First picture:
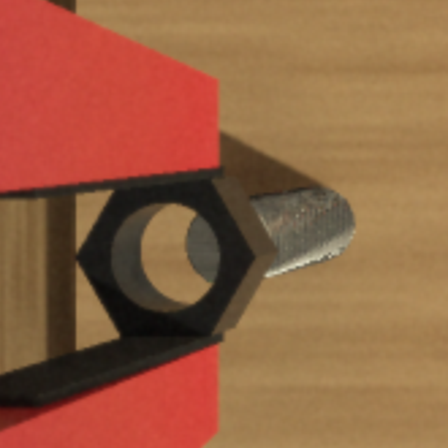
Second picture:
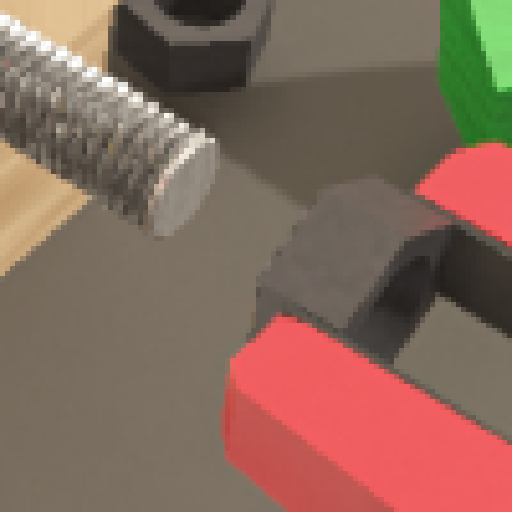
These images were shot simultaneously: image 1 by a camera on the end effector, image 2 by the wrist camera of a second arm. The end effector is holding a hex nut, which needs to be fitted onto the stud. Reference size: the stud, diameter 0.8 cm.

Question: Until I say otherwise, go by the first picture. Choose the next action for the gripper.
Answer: It's lined up and straight, so guide it straight on.
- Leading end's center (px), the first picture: (192, 251)
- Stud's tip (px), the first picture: (227, 243)
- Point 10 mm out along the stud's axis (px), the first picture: (190, 251)
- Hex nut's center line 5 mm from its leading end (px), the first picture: (172, 255)
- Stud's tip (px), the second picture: (185, 190)
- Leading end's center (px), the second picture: (307, 263)
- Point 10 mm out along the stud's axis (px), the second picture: (304, 263)
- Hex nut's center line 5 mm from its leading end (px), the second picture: (368, 300)
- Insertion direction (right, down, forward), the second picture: [-0.77, -0.50, 0.40]
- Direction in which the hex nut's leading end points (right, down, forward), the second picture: [-0.77, -0.50, 0.40]
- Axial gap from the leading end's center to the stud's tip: 10.2 mm
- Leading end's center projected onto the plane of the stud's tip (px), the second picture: (185, 187)
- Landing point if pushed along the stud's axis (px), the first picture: (230, 243)
